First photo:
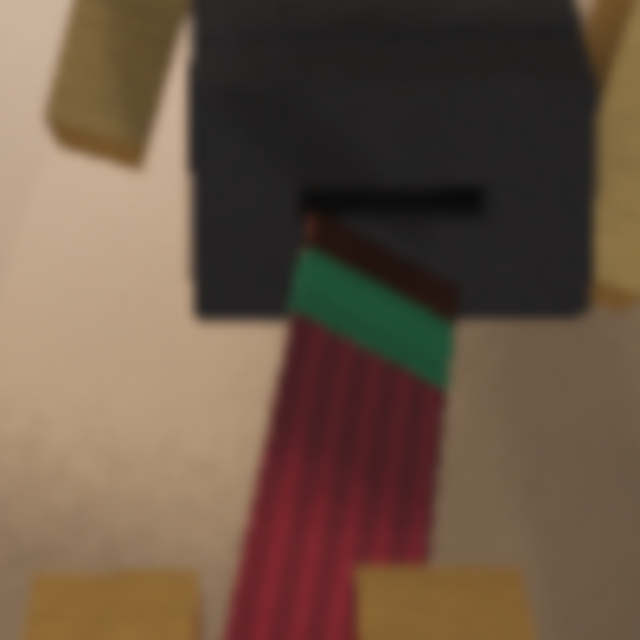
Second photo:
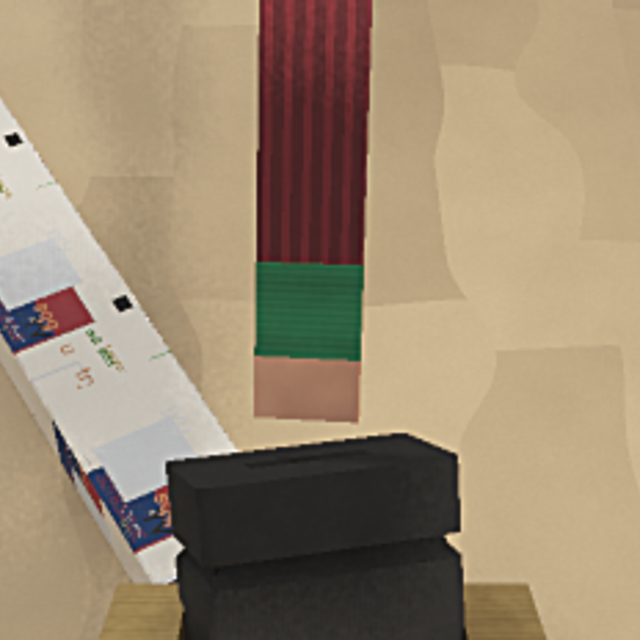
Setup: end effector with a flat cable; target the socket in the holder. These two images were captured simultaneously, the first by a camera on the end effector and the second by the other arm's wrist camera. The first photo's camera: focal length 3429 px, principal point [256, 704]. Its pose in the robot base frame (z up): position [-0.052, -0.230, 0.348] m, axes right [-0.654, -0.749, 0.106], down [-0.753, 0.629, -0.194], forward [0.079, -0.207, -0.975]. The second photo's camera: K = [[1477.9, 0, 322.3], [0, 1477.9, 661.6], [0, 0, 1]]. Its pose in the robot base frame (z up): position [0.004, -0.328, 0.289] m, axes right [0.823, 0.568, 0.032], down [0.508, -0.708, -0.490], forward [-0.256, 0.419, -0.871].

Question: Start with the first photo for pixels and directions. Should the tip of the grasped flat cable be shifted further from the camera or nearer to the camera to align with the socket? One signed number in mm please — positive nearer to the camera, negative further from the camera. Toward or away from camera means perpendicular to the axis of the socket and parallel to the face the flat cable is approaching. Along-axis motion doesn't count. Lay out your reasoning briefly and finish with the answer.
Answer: The first photo: tip at [384, 254], socket at [392, 204]
The second photo: tip at [306, 419], socket at [308, 458]
Let g be the gap along the axis, d the offset away from the first photo's camera, and s the offset to the right in the first photo
s ≈ -0.5 mm
In the first photo it looks 2.0 mm out along the axis: 0.39 g + 0.92 d = 2.0
In the second photo it looks 2.6 mm out along the axis: 0.98 g + 0.17 d - 0.06 s = 2.6
Solving: g = 2.4 mm, d = 1.1 mm
Answer: 1.1
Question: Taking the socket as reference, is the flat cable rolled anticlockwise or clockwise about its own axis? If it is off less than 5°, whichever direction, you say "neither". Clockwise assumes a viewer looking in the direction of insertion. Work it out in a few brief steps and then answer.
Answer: Across its tip, its midline runs from [311, 215] to [457, 293]
Matched to the socket, that would run from [301, 252] to [468, 256]
So it's rolled about 29° clockwise
Answer: clockwise
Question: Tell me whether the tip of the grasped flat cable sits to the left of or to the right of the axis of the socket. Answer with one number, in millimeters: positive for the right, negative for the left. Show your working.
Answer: Tip at [384, 254], socket at [392, 204]
Gap along the axis ≈ 2.4 mm
Pushed straight in, it lands at [382, 232]
Its miss has a component of 12.0 px to the left
Scale that way ≈ 23.44 px/mm
Offset = 12.0 / 23.44 = 0.5 mm
Answer: -0.5
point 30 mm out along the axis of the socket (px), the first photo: [423, 537]
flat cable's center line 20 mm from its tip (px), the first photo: [351, 467]
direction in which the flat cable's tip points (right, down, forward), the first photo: [0.09, -0.51, 0.86]
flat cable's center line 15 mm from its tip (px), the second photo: [311, 181]
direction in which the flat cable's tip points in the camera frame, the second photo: [-0.03, 0.96, 0.29]
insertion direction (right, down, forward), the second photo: [0.07, 0.95, 0.31]
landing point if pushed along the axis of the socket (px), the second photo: [308, 455]
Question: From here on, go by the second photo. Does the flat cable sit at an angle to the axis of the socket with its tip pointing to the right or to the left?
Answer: left
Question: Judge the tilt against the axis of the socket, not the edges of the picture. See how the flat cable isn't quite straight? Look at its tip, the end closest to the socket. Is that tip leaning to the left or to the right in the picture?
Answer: Left
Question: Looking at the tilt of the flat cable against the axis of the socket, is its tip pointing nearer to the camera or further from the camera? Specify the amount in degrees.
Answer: 1° nearer
